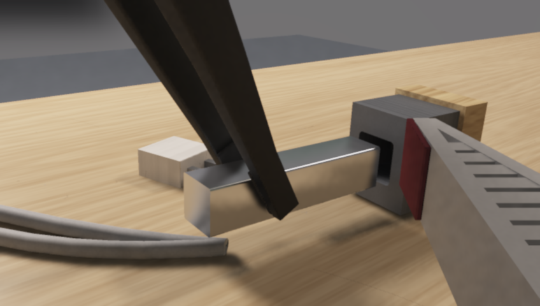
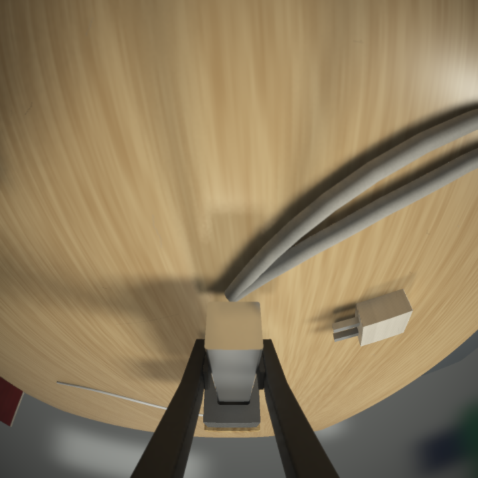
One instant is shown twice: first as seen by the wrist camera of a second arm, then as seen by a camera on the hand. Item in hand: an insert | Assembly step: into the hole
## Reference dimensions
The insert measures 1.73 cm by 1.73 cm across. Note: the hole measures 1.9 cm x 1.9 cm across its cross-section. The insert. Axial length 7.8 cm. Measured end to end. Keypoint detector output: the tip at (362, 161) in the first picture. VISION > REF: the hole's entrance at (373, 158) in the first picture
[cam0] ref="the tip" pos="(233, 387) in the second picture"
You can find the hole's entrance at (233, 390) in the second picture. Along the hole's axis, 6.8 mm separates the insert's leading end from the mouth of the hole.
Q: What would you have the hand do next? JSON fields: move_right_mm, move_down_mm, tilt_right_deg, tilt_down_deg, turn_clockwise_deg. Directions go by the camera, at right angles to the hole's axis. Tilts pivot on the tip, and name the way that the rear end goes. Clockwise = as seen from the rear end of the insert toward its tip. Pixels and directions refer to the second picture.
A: {"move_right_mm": -0.2, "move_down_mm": 0.0, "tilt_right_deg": 0, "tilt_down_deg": 0, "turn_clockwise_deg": 0}
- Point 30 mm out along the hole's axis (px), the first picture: (320, 172)
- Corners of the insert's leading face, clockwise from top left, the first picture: (349, 135), (380, 147), (375, 187), (345, 173)
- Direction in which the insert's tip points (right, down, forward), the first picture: [0.80, -0.18, 0.58]
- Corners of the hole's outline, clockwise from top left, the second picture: (217, 375), (249, 375), (250, 404), (217, 404)
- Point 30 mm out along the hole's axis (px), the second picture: (233, 376)
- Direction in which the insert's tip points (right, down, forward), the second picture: [-0.02, 0.75, 0.67]
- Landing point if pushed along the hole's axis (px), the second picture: (233, 390)
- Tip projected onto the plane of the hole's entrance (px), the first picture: (373, 158)
